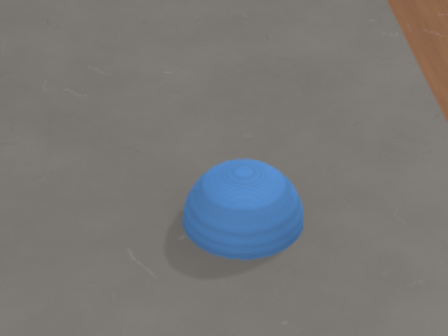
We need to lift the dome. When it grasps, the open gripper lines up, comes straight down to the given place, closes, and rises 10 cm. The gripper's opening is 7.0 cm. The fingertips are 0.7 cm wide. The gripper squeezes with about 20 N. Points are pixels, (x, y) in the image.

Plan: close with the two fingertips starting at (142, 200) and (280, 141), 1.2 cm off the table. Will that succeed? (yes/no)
no
